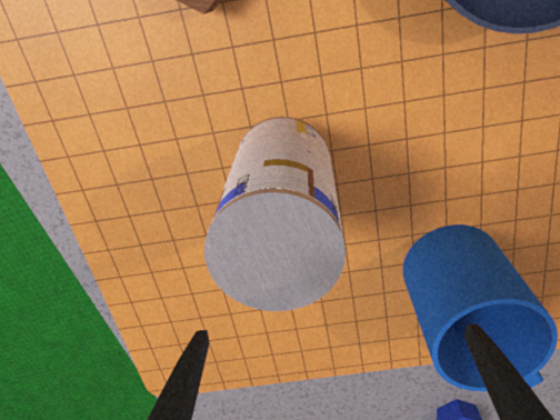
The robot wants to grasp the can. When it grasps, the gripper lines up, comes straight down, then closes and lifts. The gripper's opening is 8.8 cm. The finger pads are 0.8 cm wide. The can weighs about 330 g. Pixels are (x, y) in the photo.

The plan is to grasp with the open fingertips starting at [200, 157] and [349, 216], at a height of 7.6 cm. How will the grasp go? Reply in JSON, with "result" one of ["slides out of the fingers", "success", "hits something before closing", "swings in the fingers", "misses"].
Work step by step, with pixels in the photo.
Way in: clear.
The fingers overlap it by 4.6 cm from their tips.
Width at the pads: 6.3 cm
Once gripped, the pads press on it about 15° from head-on.
Weight: about 330 g
Center of mass: [280, 199], 1.3 cm horizontally from the middle of where it's gripped
The pads can hold that.
Answer: {"result": "success"}
